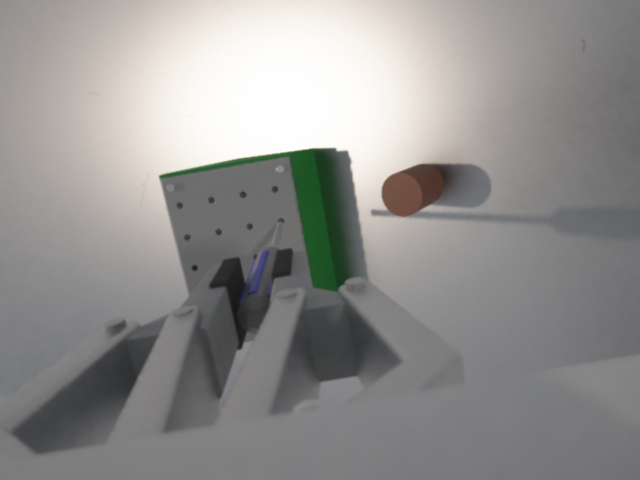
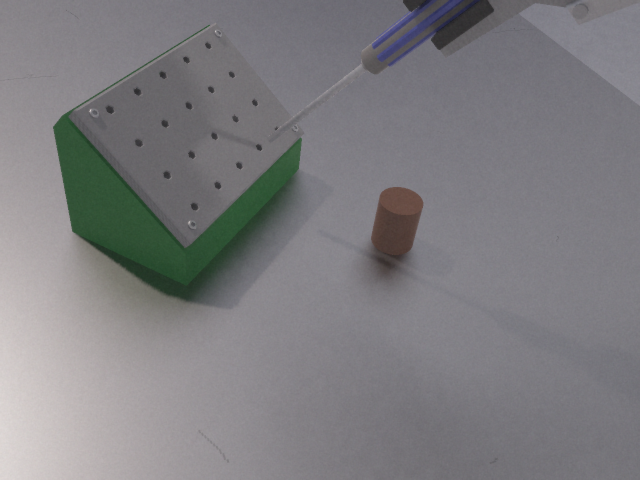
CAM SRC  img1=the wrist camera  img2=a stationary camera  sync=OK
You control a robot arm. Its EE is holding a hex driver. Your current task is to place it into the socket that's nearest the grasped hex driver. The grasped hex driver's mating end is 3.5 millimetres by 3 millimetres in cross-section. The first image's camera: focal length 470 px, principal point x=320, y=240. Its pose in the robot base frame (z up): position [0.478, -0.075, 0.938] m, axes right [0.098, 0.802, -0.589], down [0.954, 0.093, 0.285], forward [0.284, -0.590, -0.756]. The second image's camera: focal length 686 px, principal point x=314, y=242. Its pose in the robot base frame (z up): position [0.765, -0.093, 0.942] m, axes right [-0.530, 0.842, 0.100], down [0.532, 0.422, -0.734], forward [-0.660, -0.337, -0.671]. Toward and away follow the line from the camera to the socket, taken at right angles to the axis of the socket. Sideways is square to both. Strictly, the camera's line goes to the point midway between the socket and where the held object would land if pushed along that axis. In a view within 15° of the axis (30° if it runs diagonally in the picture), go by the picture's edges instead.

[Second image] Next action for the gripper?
It's lined up and straight, so push it straight in.
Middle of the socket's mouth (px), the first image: x=281, y=221
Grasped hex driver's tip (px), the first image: x=280, y=224
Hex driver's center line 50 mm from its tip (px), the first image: x=274, y=248
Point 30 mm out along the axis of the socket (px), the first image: x=278, y=233
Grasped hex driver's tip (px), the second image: x=269, y=139
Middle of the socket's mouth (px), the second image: x=259, y=147
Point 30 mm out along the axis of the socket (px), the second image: x=298, y=117
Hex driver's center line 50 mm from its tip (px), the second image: x=339, y=86
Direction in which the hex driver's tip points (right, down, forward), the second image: [-0.63, 0.34, 0.70]
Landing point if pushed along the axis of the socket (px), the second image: x=259, y=147
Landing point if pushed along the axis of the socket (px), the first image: x=281, y=221
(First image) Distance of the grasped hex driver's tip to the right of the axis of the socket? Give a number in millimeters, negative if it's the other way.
0.0
